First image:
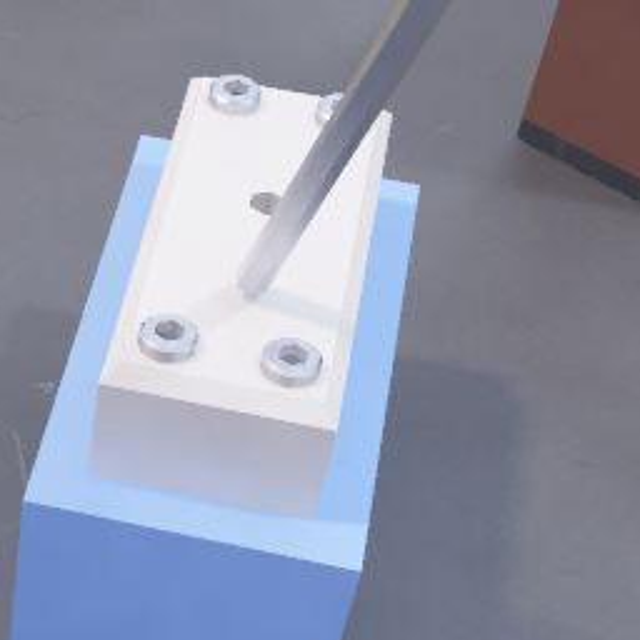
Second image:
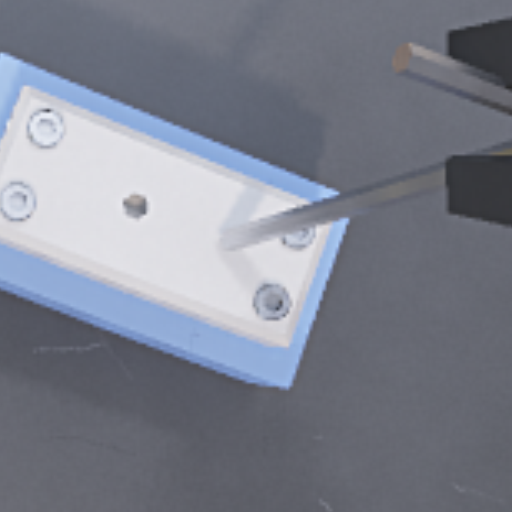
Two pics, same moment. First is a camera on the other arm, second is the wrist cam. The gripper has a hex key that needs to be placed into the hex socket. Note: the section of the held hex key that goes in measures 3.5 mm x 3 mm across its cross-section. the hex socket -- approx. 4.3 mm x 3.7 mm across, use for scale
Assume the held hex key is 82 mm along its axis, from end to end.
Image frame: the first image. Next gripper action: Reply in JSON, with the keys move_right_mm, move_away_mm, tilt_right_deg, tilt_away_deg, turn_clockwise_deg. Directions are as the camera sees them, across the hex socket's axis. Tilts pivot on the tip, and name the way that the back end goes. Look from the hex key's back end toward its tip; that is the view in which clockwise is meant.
{"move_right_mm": 0.2, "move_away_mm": 15.0, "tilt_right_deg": -12, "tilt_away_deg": 16, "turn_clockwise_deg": 10}
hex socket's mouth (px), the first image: (268, 203)
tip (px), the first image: (250, 282)
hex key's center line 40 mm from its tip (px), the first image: (413, 20)
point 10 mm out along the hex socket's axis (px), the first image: (284, 122)
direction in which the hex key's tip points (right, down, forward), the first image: [-0.18, 0.37, 0.91]
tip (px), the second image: (228, 240)
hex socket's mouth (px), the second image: (135, 206)
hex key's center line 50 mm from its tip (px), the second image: (431, 179)
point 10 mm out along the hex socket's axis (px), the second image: (146, 201)
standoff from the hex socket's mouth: 1.3 mm
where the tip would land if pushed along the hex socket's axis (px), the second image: (226, 241)
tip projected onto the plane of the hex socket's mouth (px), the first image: (248, 293)
